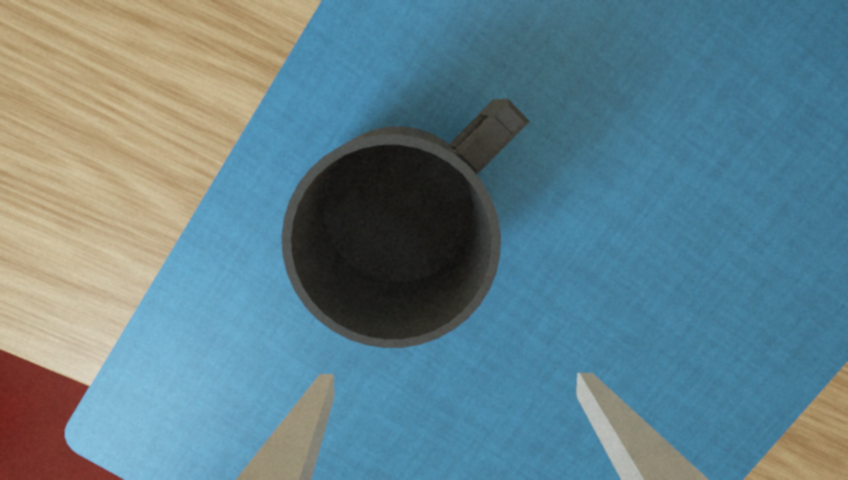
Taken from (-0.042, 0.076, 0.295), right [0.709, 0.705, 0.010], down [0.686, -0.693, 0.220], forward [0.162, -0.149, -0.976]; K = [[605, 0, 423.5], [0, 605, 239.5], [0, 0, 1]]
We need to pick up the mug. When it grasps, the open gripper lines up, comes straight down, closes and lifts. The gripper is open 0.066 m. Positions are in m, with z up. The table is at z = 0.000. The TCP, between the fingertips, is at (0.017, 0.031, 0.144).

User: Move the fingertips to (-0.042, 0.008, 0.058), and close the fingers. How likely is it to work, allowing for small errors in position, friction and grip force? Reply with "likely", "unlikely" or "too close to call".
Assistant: likely
